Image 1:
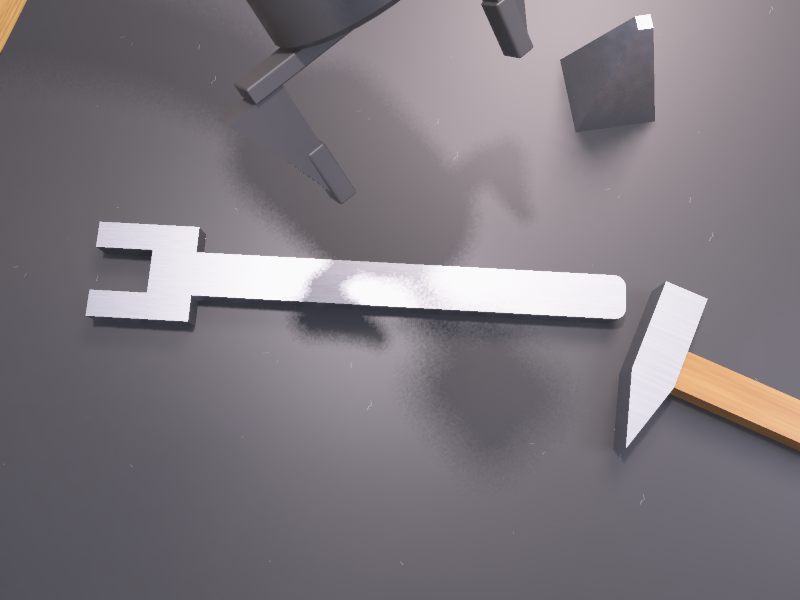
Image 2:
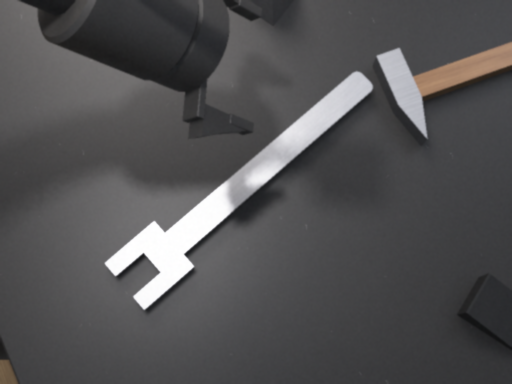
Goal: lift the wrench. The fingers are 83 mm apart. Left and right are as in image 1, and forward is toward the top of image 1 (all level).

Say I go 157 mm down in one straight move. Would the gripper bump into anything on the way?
Yes
